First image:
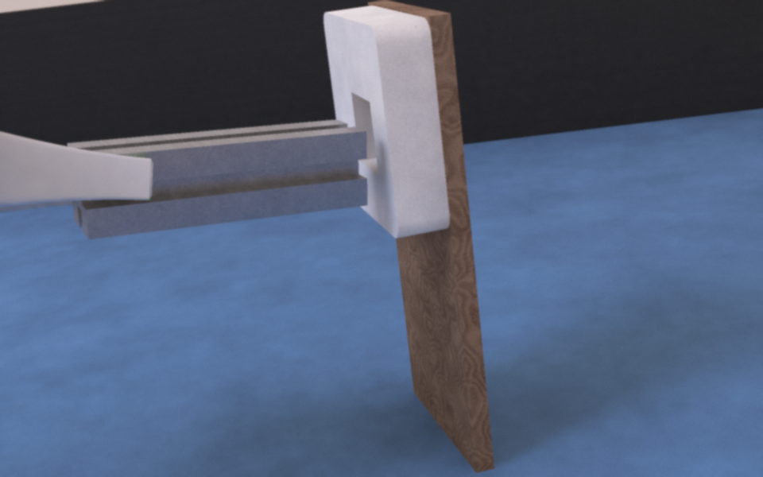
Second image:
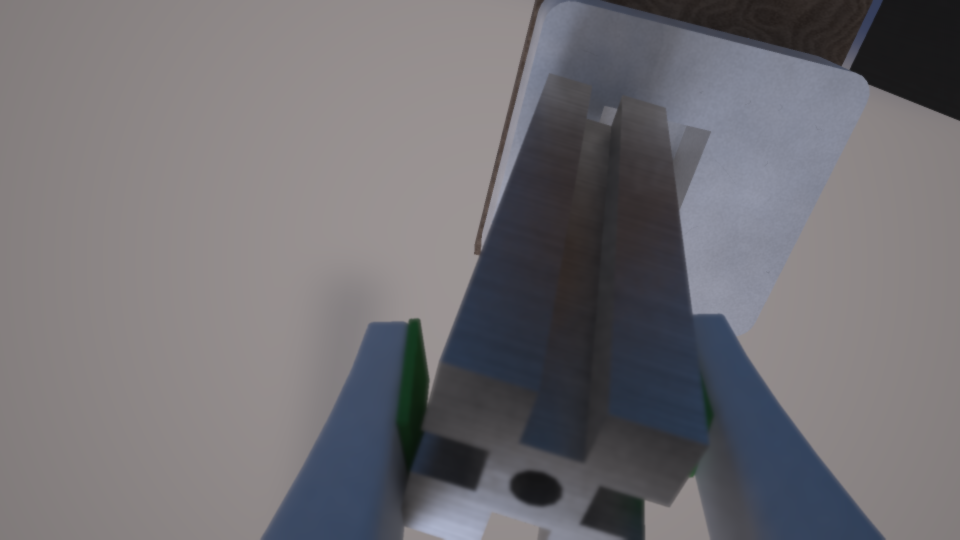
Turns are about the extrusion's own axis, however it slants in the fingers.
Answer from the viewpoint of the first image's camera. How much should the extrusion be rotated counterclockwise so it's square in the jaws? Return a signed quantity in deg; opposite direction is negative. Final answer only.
+16
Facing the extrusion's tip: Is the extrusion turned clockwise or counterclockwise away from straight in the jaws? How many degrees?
16° counterclockwise
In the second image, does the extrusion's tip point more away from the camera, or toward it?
away
